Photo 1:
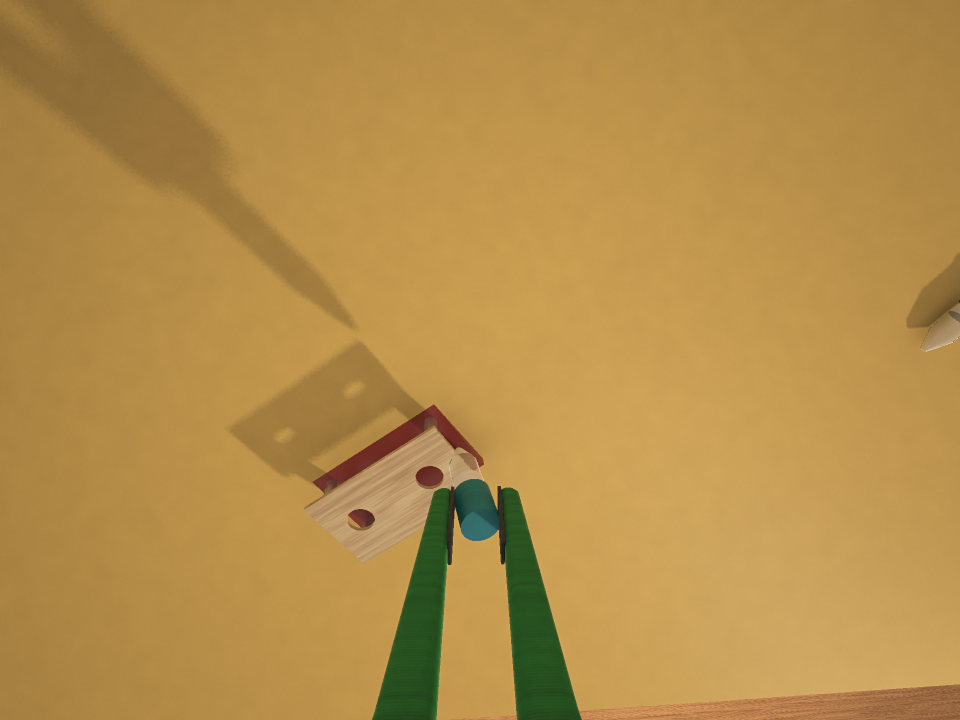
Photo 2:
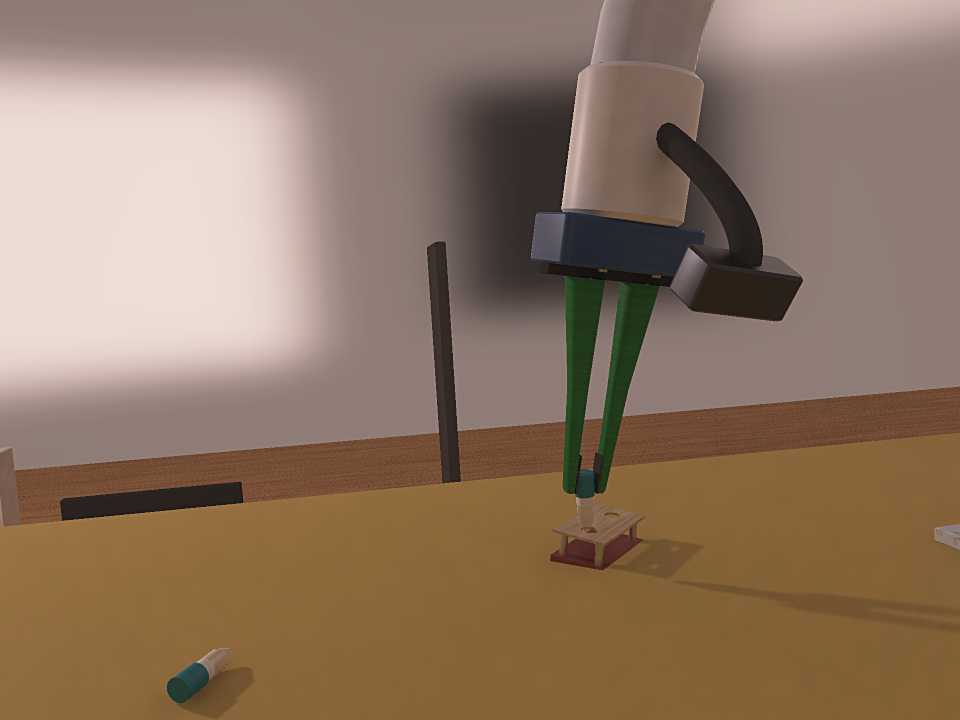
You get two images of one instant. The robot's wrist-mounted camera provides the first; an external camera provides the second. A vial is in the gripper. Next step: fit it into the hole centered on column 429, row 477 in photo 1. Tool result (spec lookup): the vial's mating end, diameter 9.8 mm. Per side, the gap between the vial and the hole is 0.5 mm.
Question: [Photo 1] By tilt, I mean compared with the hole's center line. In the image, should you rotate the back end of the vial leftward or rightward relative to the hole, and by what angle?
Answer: Leftward, 7°
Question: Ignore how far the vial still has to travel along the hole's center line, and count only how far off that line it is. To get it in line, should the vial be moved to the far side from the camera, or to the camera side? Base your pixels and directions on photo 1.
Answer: To the far side from the camera, 15.2 mm.
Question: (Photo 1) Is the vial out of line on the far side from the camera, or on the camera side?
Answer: On the camera side, 15.2 mm.
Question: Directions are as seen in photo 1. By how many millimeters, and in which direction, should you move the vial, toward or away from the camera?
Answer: 15.2 mm away from the camera
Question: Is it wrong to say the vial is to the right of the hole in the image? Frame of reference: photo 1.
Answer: No
